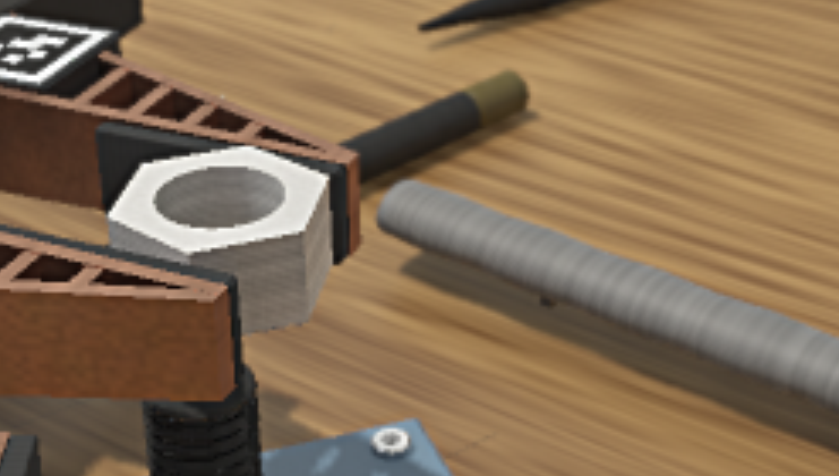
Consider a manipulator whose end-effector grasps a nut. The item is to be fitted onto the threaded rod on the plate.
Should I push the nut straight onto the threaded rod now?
Not yet. Move the nut 3.5 mm left and 2.7 mm toward the camera. Then push it straight on.

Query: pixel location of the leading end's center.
(226, 286)

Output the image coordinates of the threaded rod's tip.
(198, 381)

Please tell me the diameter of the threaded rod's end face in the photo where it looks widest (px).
115

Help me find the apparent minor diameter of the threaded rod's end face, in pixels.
66

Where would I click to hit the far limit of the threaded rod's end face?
(196, 349)

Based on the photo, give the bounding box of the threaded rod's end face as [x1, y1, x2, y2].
[141, 348, 254, 415]

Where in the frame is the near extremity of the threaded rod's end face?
(200, 415)

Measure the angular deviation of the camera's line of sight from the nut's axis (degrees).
59

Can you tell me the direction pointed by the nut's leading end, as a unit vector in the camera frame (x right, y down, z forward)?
[0.03, 0.89, 0.46]

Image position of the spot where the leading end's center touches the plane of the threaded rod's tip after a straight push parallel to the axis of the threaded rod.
(231, 363)

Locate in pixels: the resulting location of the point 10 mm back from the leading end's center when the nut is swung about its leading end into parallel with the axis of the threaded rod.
(220, 199)
